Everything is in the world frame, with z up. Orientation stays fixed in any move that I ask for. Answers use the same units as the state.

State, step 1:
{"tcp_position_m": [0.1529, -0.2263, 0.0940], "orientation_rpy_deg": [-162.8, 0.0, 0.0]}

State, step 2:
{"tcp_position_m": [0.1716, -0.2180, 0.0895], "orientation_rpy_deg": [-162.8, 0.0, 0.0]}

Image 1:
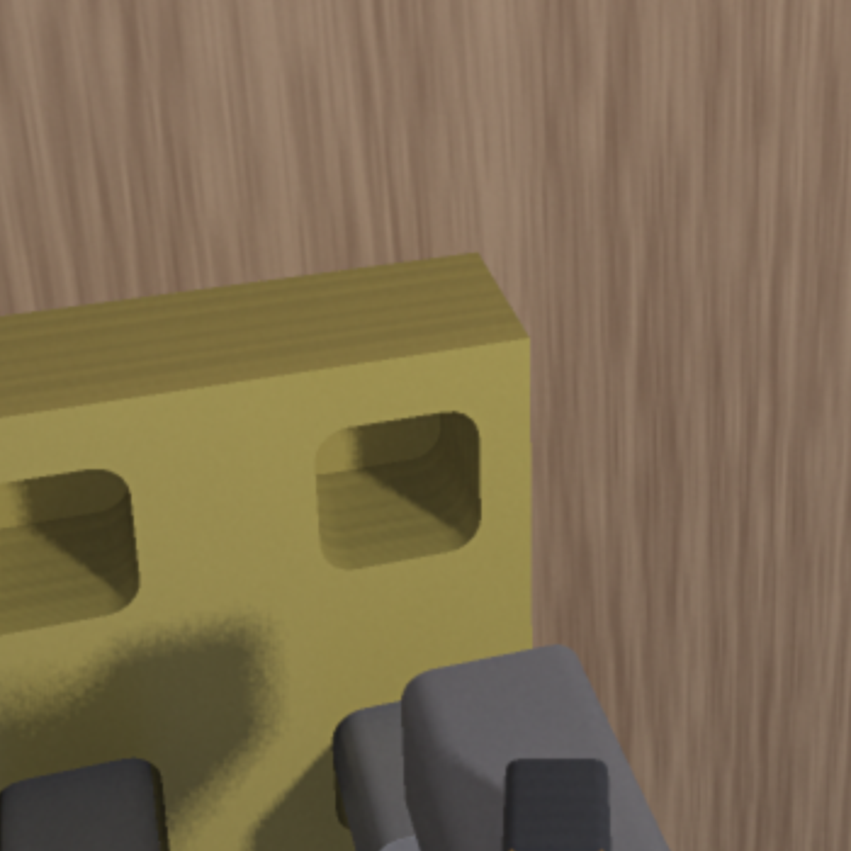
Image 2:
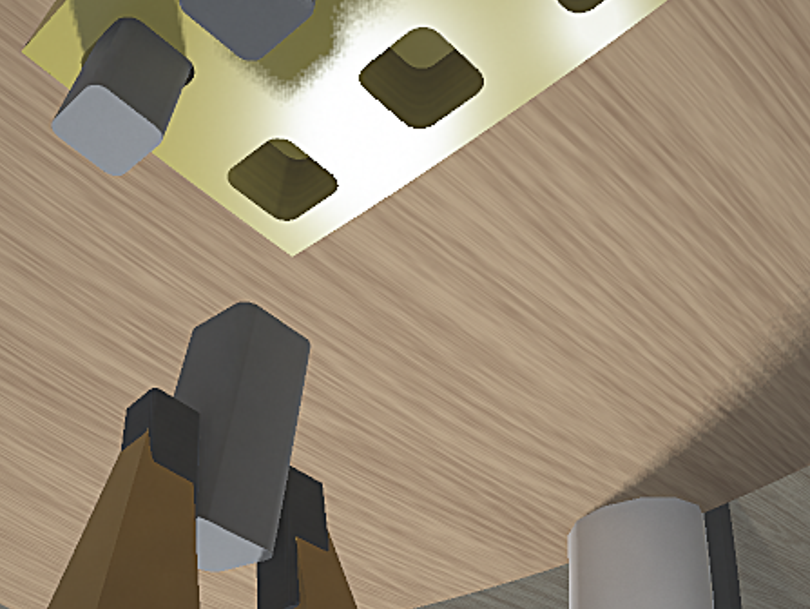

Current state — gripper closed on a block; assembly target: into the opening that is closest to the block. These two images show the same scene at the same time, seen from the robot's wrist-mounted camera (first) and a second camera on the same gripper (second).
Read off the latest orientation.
[-162.8, 0.0, 0.0]
